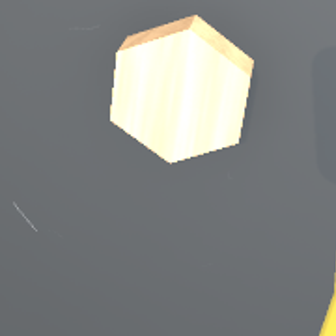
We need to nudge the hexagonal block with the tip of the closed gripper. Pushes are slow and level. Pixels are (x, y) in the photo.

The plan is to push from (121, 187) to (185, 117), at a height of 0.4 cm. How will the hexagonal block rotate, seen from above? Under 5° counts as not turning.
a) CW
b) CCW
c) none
b
